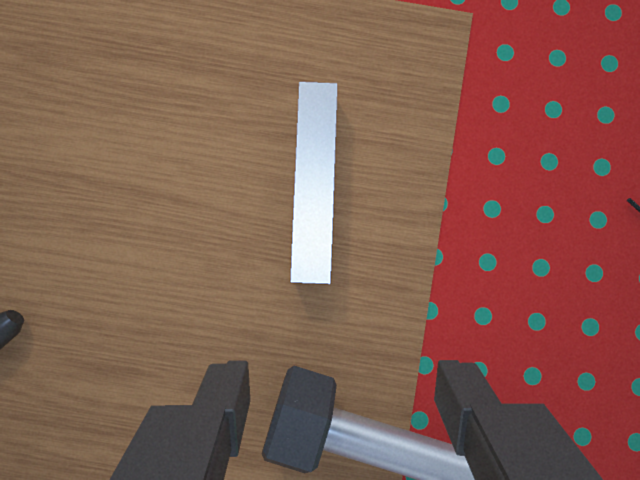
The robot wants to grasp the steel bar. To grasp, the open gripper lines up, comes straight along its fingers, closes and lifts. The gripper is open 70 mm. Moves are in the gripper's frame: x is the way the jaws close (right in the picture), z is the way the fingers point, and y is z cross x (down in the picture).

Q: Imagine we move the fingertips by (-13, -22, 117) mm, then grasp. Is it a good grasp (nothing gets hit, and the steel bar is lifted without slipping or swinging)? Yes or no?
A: Yes

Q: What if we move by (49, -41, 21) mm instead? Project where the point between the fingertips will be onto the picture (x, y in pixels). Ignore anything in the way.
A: (465, 258)

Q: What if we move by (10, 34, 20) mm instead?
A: (360, 415)
